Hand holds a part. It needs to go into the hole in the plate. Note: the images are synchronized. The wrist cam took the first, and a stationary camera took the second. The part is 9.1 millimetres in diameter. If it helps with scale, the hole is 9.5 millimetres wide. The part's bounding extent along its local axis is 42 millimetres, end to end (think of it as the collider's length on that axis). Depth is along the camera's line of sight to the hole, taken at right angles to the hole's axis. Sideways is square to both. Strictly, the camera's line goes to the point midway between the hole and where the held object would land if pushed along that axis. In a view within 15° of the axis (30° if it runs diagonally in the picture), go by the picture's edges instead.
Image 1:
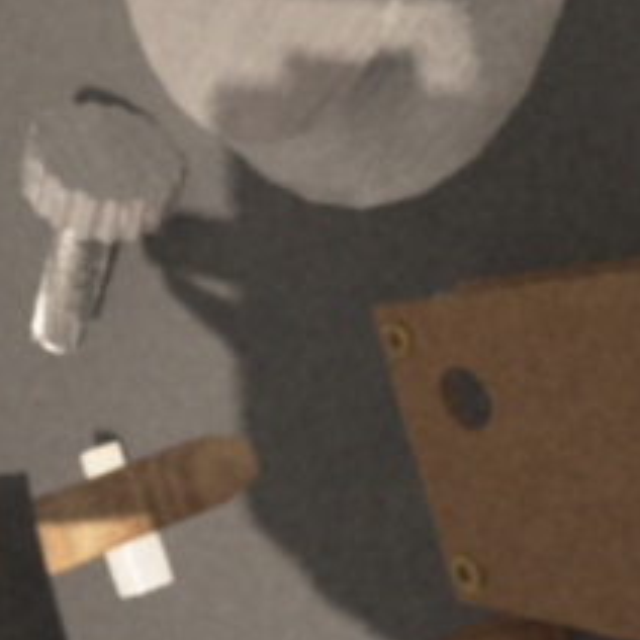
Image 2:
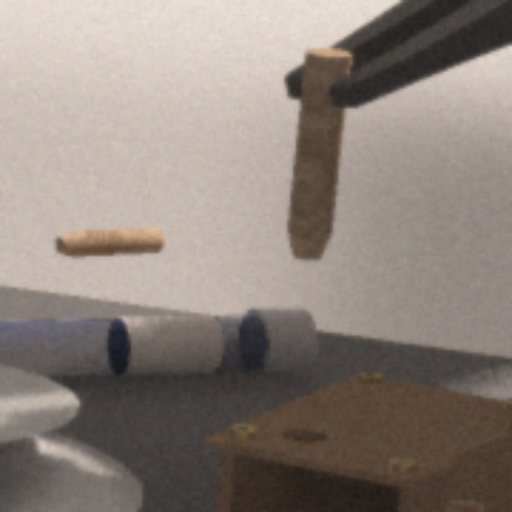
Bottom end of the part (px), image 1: (245, 456)
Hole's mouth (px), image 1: (464, 398)
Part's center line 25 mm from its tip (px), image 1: (80, 521)
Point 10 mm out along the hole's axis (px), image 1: (414, 415)
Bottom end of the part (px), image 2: (306, 256)
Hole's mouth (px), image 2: (304, 435)
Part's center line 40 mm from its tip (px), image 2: (327, 61)
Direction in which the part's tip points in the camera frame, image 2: [-0.10, 0.96, 0.24]
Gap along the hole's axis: 37.3 mm
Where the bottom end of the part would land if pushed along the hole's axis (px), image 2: (291, 437)
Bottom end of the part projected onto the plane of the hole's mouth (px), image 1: (446, 388)

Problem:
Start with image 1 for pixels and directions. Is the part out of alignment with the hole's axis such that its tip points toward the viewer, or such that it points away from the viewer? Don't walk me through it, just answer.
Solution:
Toward

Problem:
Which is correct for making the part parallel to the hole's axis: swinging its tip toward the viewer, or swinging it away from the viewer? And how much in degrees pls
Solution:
Away, 6 degrees

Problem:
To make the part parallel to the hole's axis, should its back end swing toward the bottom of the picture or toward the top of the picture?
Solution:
Up

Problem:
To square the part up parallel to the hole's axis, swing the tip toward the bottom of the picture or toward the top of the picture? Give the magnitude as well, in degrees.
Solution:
Down, 3 degrees

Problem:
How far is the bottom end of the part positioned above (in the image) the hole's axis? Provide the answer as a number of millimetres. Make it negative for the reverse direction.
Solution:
+2.1

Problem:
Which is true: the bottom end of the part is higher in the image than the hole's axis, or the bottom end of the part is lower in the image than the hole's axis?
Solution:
Higher

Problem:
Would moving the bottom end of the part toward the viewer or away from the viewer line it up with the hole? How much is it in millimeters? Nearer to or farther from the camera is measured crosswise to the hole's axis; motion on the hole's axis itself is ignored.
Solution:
Toward, 2.6 mm
